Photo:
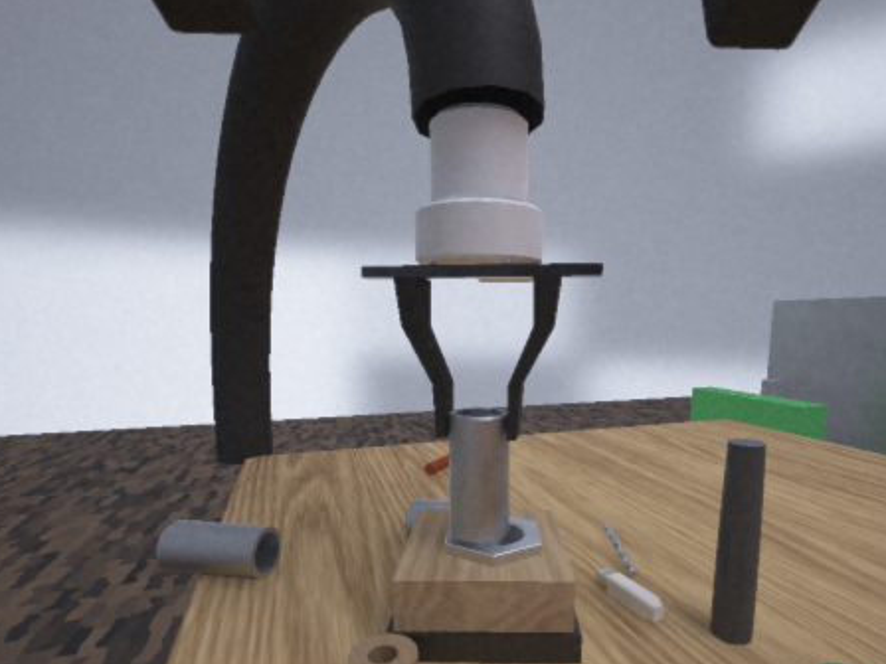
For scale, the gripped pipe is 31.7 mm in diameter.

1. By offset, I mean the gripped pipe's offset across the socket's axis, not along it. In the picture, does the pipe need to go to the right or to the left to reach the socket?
It needs to go to the right.
